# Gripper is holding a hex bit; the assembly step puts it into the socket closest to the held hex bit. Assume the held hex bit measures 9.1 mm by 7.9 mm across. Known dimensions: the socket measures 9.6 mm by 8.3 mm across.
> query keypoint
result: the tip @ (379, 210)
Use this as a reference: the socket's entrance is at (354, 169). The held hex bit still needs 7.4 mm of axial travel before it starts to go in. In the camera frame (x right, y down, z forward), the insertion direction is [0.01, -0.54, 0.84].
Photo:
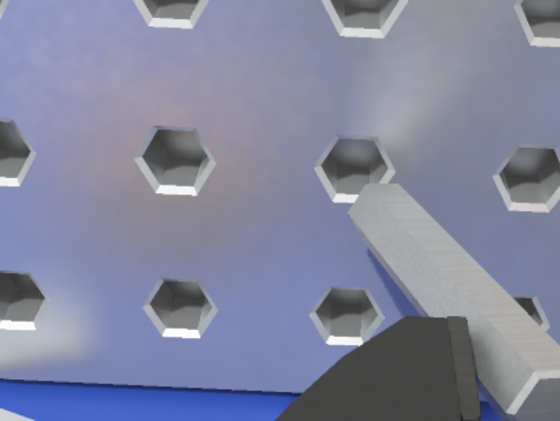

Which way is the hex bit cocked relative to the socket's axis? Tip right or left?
Left
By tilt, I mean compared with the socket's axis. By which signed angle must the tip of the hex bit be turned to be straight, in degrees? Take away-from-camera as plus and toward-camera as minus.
-7°
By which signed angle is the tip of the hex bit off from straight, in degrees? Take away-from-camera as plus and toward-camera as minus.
+7°
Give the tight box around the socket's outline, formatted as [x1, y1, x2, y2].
[322, 140, 386, 197]
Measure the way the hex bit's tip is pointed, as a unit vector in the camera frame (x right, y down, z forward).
[-0.23, -0.42, 0.88]
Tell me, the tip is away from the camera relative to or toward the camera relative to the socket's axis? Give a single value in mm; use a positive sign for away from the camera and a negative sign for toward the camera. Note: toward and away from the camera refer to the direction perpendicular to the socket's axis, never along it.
+2.9
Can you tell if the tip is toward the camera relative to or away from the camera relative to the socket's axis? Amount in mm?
Away, 2.9 mm
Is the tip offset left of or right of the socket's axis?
Right
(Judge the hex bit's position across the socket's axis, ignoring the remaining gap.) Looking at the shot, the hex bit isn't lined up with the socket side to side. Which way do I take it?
Left
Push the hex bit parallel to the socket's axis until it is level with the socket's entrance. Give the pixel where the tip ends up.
(378, 189)
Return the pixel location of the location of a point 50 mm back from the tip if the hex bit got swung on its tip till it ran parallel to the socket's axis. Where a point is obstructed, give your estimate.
(385, 419)
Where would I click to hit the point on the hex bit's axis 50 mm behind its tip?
(509, 359)
